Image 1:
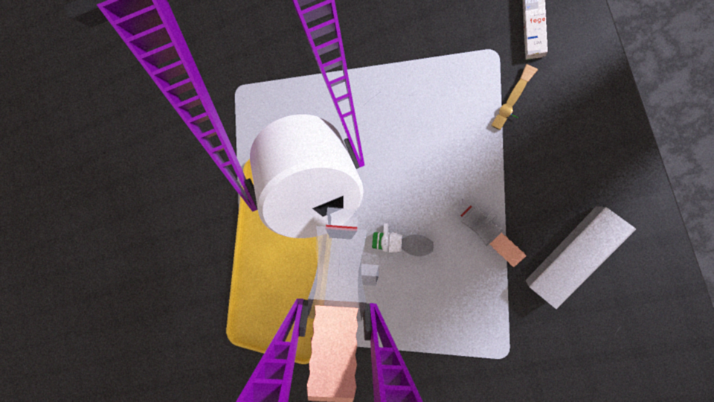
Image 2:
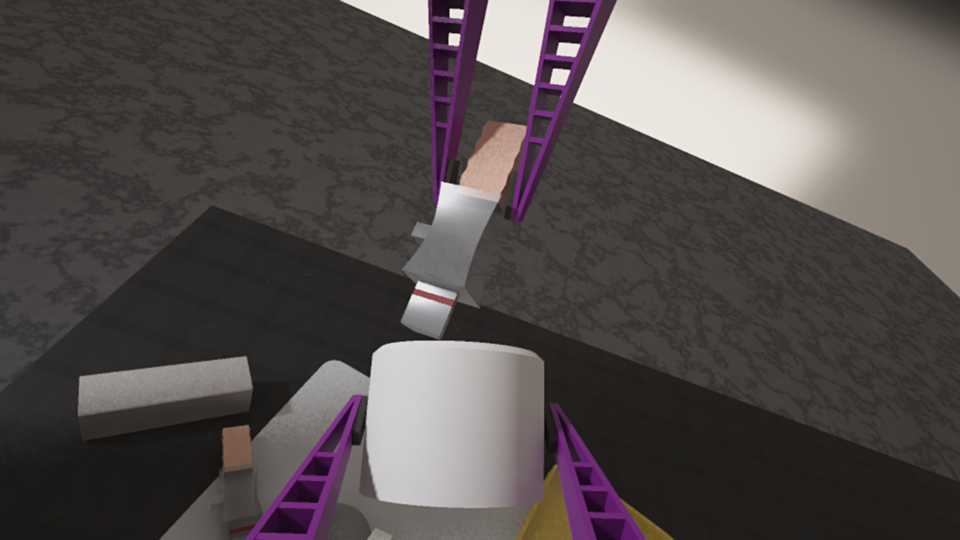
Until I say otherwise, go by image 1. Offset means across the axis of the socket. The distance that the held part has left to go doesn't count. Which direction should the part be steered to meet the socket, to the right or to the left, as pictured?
It should be steered to the left.
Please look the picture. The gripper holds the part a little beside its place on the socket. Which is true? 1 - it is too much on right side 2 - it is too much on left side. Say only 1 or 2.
1
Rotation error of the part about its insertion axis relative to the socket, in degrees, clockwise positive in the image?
+20
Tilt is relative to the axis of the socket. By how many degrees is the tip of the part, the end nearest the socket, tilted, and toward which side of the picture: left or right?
19° to the right
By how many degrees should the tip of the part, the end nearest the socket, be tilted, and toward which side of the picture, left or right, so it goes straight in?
19° to the left
